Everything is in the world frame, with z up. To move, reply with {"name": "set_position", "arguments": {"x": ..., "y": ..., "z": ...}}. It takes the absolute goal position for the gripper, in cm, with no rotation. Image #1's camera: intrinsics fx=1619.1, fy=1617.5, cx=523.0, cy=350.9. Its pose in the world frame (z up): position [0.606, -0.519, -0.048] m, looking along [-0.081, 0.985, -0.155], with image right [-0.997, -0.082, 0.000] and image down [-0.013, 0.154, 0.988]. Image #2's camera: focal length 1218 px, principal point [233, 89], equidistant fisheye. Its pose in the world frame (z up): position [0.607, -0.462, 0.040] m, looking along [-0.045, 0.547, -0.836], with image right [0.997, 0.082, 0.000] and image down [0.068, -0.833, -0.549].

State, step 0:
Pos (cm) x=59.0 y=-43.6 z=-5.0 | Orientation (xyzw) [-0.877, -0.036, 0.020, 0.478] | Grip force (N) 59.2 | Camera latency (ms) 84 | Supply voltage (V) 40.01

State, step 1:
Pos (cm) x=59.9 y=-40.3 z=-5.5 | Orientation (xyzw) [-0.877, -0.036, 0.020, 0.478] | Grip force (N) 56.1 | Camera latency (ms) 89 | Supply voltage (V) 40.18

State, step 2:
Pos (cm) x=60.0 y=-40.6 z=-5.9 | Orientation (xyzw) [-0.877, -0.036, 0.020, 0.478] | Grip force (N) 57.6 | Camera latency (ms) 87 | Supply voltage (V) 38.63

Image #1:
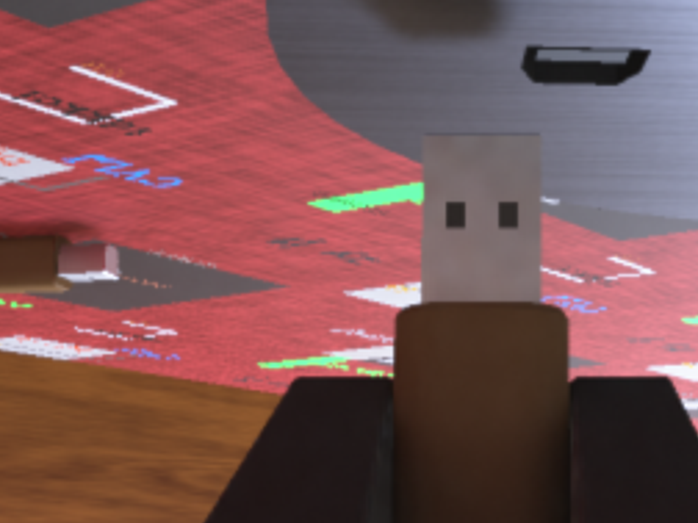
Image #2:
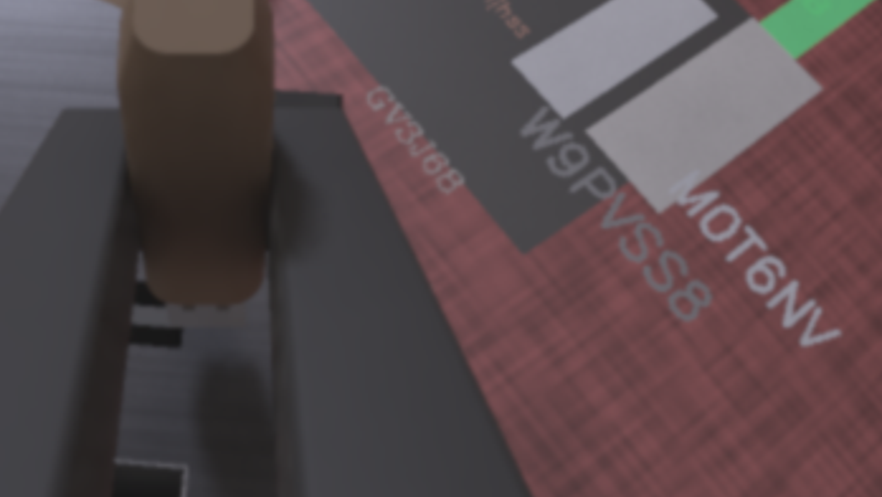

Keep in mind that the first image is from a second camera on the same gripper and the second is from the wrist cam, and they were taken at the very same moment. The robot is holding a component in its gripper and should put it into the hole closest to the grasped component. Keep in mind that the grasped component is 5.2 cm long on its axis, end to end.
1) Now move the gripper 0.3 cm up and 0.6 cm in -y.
{"name": "set_position", "arguments": {"x": 60.0, "y": -41.2, "z": -5.6}}

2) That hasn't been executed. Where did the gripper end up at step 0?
x=59.0 y=-43.6 z=-5.0

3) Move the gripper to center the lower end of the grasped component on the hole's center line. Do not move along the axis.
{"name": "set_position", "arguments": {"x": 59.3, "y": -40.6, "z": -5.9}}
